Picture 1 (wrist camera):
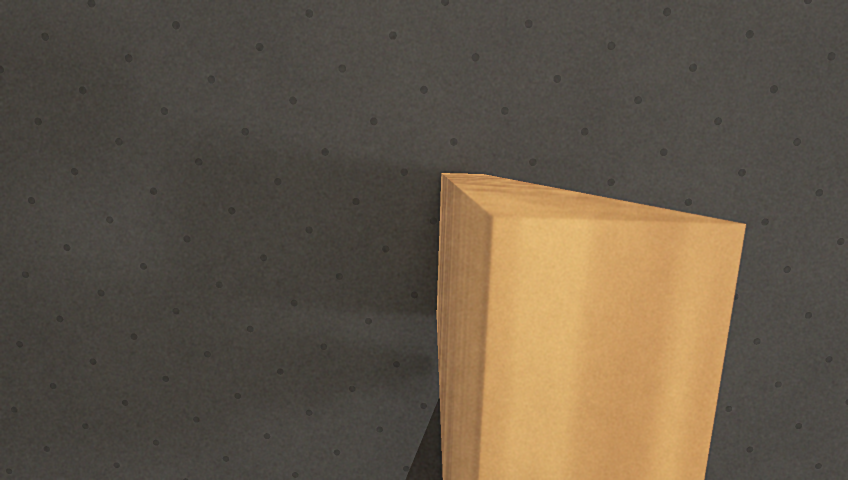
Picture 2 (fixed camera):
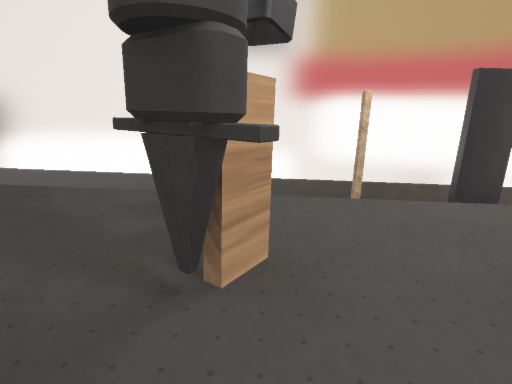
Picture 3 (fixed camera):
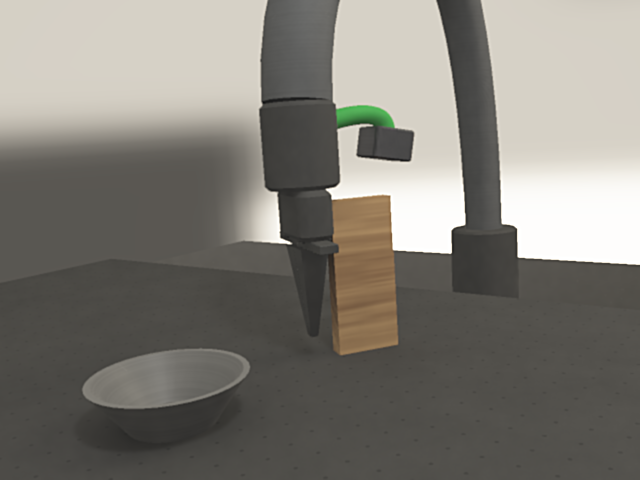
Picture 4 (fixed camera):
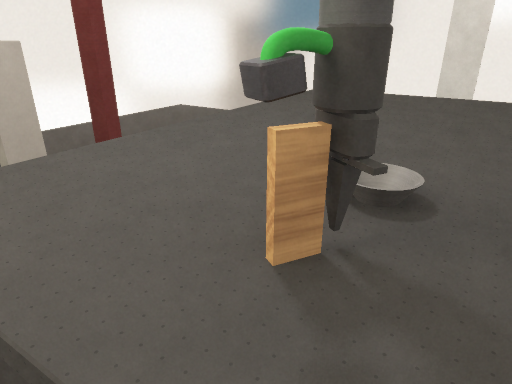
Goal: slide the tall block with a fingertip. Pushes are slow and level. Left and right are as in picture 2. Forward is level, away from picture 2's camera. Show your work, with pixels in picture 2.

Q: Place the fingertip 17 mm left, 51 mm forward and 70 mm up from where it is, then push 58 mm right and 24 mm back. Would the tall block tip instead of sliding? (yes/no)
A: Center of mass: [240, 178]
Path: [175, 122] to [274, 126]
The push is 86 mm up, and the edge of the base is 7 mm past the center of mass.
Tipping takes table friction over about 0.1, and most tables have more.
Answer: yes
